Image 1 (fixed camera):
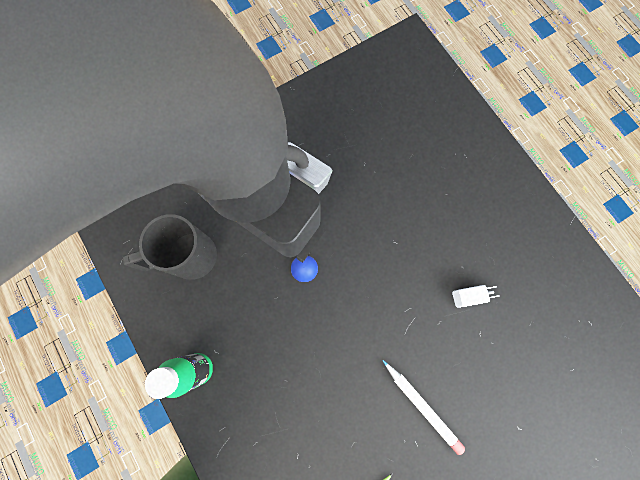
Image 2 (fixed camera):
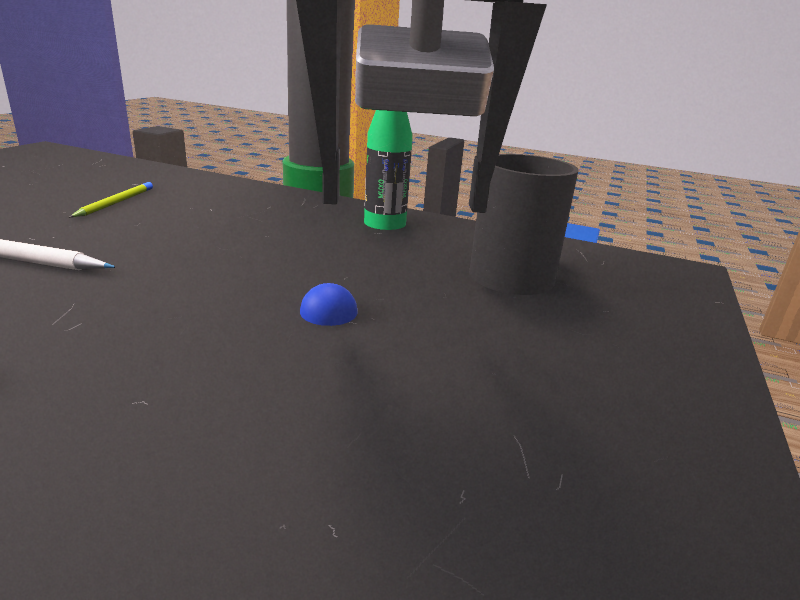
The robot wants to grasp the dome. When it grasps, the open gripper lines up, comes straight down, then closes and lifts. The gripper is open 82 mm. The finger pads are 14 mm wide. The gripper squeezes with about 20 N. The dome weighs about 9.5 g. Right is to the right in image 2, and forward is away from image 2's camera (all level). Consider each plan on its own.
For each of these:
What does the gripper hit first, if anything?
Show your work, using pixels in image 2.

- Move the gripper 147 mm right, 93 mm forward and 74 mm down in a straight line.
Path of the gripper's tip: [404, 204] to [572, 269]
Height above the table: 81 mm to 6 mm
After 82 mm, a finger hits the mug at [556, 175].
Answer: The mug

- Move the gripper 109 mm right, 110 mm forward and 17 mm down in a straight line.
Path of the gripper's tip: [404, 204] to [534, 193]
Height above the table: 81 mm to 64 mm
After 58 mm, a finger hits the mug at [534, 174].
Answer: The mug

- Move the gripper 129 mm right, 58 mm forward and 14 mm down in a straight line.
Path of the gripper's tip: [404, 204] to [578, 210]
Height above the table: 81 mm to 67 mm
After 127 mm, a finger hits the mug at [506, 170].
Answer: The mug
